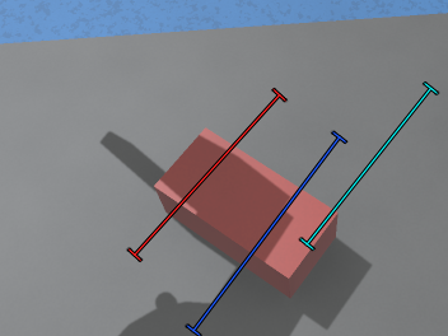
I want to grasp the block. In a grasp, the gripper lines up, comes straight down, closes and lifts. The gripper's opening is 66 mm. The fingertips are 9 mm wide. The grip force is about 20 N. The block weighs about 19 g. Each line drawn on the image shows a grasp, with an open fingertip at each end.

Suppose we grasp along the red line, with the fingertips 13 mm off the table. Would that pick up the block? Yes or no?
Yes
